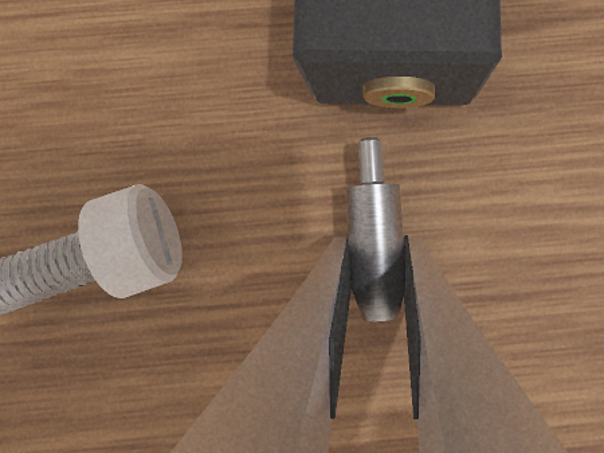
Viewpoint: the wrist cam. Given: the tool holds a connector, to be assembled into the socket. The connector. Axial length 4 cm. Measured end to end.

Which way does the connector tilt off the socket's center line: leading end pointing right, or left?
left

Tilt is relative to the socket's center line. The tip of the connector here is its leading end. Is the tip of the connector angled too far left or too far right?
Too far left

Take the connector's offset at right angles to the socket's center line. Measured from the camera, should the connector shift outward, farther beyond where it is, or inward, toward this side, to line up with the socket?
Inward

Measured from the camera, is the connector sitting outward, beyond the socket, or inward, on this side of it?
Outward

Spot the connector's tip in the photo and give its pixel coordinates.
[369, 138]

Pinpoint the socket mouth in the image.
[399, 99]

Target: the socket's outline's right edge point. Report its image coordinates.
[412, 99]

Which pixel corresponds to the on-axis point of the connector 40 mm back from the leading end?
[380, 317]

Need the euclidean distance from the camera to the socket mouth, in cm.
11.5 cm

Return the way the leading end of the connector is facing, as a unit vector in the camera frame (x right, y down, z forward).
[-0.06, -0.99, 0.11]

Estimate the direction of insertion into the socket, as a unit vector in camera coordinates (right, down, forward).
[0.01, -0.99, 0.15]

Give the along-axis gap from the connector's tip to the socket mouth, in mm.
7.6 mm

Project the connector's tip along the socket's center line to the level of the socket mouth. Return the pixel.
[370, 106]

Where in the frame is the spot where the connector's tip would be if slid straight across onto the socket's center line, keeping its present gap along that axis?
[398, 133]
